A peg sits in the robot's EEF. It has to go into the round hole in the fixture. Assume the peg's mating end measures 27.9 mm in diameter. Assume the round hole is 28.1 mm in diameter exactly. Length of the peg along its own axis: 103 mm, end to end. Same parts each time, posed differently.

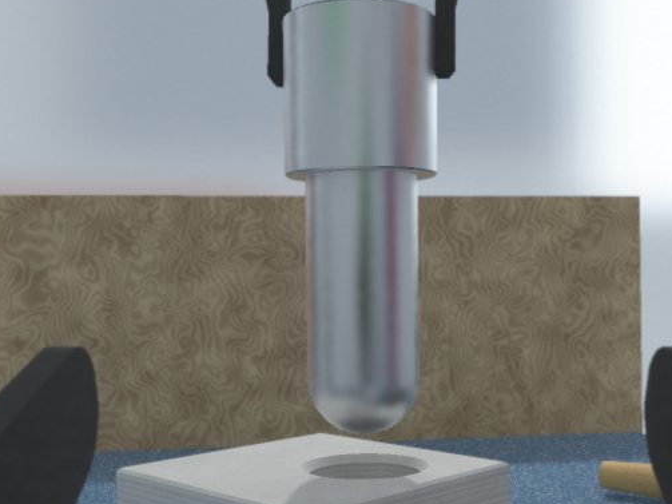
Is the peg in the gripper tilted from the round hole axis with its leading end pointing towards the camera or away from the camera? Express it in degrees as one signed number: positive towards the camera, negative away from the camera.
0
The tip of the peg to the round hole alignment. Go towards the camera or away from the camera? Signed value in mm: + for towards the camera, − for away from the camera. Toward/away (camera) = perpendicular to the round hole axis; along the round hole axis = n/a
0

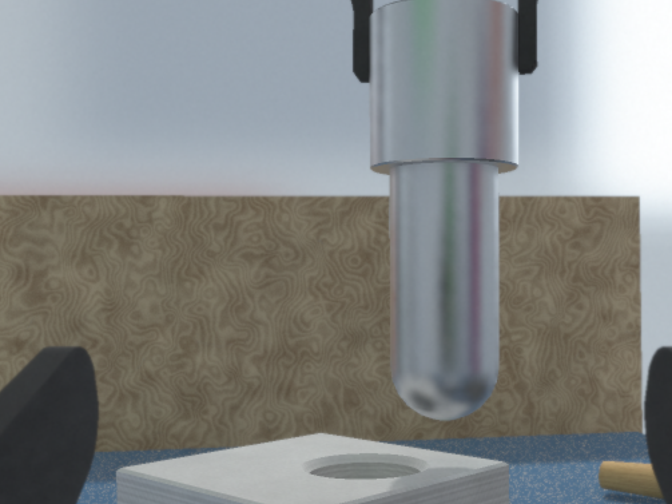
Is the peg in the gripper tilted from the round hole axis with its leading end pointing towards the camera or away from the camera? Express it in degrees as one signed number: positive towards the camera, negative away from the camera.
0
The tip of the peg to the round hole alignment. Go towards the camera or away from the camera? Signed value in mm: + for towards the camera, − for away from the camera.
+7
